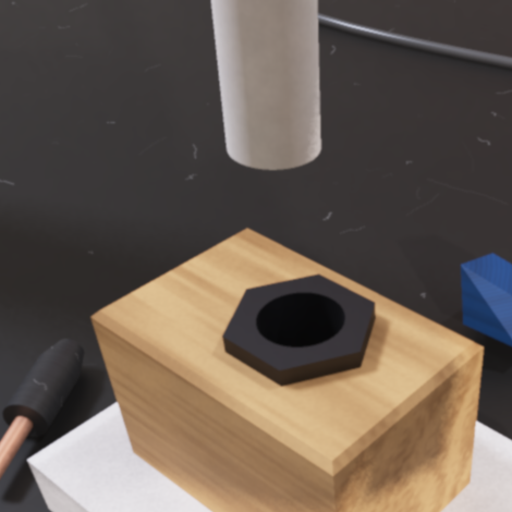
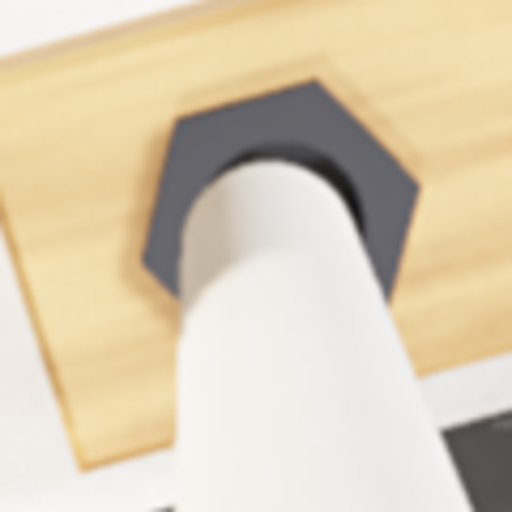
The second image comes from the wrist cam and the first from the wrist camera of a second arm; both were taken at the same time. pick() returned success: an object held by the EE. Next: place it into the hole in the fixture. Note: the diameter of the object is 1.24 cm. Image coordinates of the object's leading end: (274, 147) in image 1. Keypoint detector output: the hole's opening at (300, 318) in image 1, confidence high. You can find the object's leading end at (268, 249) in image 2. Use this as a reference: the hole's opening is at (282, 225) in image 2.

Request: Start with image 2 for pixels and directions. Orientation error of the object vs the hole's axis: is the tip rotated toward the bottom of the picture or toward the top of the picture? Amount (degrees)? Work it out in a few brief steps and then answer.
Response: Tip at (268, 249)
50 mm back along its center line: (304, 442)
If it were straight, that would be at (324, 411)
The difference has a component of 30.8 px toward the bottom of the picture
At about 19.72 px/mm, that's 30.8 / 19.72 = 1.6 mm
Its rear end leans asin(1.6 / 50) = 2° that way, so its tip points toward the top of the picture
Answer: 2° up
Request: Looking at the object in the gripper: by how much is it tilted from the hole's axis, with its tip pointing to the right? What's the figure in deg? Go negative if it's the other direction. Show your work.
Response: Tip at (268, 249)
50 mm back along its center line: (304, 442)
If it were straight, that would be at (324, 411)
The difference has a component of 20.4 px to the left
At about 20.23 px/mm, that's 20.4 / 20.23 = 1.0 mm
Its rear end leans asin(1.0 / 50) = 1° that way, so its tip points to the right
Answer: 1
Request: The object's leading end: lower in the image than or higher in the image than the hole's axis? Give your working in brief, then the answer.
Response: Tip at (268, 249), hole at (282, 225)
Gap along the axis ≈ 32.4 mm
Pushed straight in, it lands at (248, 191)
Its miss has a component of 34.8 px toward the top of the picture
Scale that way ≈ 11.39 px/mm
Offset = 34.8 / 11.39 = 3.1 mm
Answer: Higher
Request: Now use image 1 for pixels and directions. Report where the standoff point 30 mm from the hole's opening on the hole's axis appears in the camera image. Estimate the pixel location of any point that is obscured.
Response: (284, 149)
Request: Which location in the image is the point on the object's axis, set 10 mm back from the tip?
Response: (269, 73)
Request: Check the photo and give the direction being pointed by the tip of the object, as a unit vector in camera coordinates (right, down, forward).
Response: [-0.05, 0.73, 0.68]
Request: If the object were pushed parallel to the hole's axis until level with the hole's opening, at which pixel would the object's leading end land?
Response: (293, 334)
